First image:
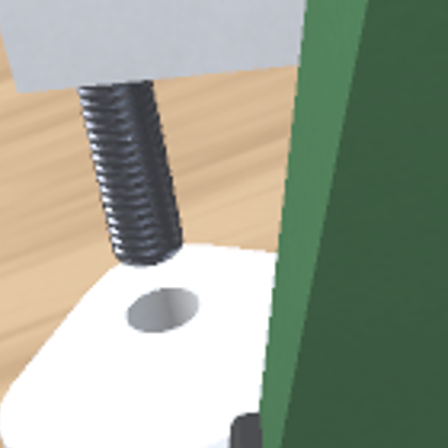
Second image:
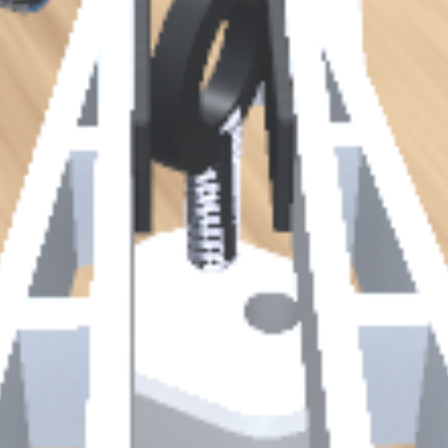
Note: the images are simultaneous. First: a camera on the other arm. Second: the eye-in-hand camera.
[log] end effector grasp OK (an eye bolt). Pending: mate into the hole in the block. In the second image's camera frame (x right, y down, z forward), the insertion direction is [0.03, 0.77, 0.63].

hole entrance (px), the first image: [162, 310]
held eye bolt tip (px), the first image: [149, 247]
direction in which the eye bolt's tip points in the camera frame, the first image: [0.20, 0.70, 0.69]
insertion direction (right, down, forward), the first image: [0.22, 0.69, 0.69]
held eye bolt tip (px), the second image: [211, 253]
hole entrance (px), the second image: [271, 312]
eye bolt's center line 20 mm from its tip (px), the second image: [213, 120]
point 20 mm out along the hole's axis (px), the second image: [276, 186]
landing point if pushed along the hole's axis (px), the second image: [211, 319]
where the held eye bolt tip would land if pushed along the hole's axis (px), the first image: [174, 355]

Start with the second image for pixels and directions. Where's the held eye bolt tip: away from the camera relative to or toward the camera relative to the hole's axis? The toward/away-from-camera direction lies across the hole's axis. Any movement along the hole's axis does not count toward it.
toward

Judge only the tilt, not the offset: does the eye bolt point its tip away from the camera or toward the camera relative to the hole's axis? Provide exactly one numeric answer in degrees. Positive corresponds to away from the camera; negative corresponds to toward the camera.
1

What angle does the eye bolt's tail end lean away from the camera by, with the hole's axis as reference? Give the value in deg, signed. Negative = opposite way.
-1
